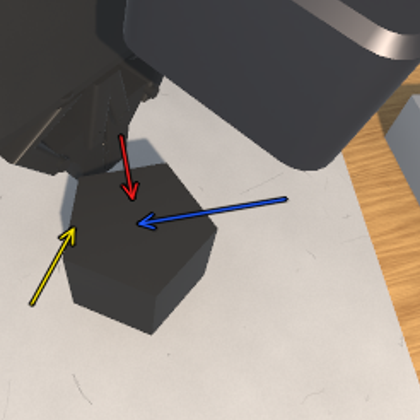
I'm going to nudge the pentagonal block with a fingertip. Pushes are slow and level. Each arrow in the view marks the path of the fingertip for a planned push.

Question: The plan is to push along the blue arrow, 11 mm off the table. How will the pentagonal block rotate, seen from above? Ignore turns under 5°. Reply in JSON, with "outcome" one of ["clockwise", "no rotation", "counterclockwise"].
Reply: {"outcome": "counterclockwise"}
